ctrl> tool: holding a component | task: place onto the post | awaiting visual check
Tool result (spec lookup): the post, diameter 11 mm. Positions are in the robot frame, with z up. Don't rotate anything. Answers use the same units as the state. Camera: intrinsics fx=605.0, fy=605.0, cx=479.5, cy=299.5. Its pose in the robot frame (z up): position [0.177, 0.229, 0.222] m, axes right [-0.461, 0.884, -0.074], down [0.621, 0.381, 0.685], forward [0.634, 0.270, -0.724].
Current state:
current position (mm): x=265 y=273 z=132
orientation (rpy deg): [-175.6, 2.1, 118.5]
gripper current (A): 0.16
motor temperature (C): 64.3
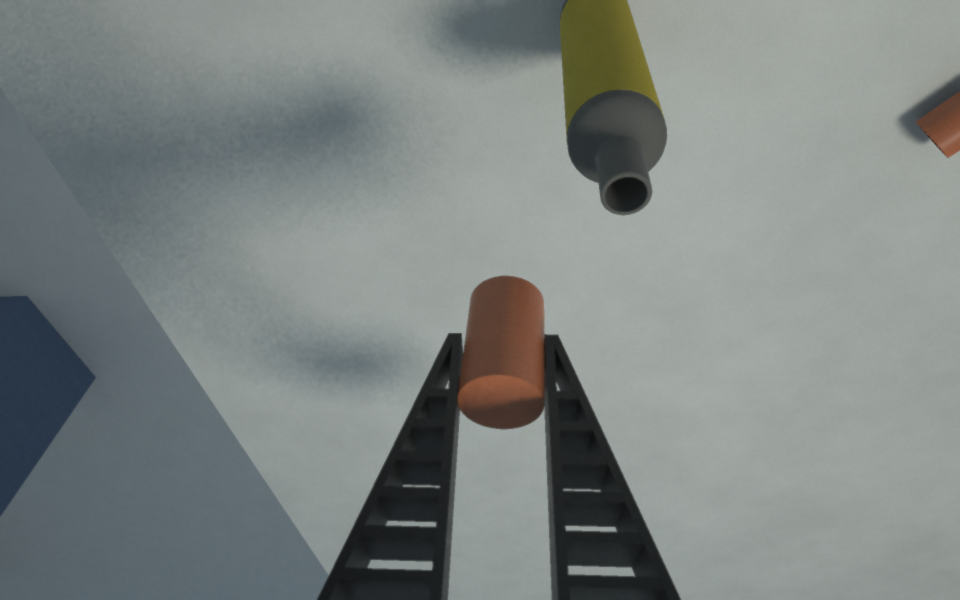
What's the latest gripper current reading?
0.16 A
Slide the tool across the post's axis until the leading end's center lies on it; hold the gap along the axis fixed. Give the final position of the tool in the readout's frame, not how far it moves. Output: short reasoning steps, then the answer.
Now at x=265 y=273 z=132
Move by x=-34 y=10 z=0
x: 265 - 34 = 231
y: 273 + 10 = 283
z: 132 + 0 = 132
Answer: x=231 y=283 z=132
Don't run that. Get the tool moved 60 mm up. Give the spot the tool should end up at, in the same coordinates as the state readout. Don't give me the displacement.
x=265 y=273 z=192
